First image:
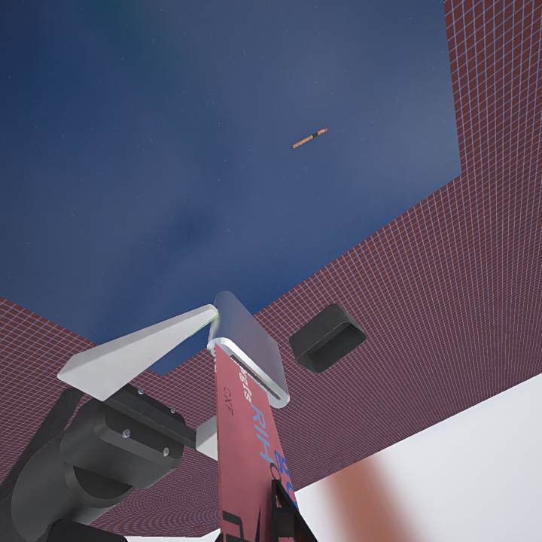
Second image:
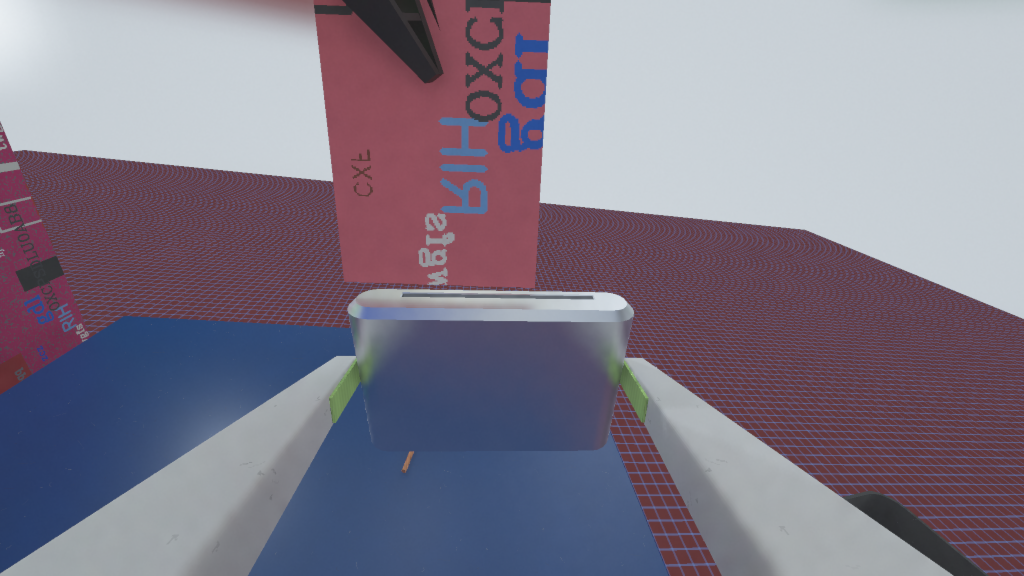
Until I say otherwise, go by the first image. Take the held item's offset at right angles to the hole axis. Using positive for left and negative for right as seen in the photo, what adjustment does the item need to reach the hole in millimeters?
-8.8 mm

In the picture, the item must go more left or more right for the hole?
More right

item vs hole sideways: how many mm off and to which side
8.8 mm, left

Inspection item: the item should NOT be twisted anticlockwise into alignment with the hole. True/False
False

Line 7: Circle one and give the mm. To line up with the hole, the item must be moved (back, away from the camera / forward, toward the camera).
Back, away from the camera, 14.4 mm

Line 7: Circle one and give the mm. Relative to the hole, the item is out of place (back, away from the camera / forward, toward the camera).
Forward, toward the camera, 14.4 mm

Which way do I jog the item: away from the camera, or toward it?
away

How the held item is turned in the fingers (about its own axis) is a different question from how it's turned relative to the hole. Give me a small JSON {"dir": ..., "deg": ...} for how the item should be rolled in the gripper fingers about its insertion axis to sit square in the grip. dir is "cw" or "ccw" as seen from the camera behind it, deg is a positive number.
{"dir": "cw", "deg": 31}

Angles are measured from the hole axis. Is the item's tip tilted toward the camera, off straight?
No.

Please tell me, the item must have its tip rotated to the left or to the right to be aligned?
To the right.
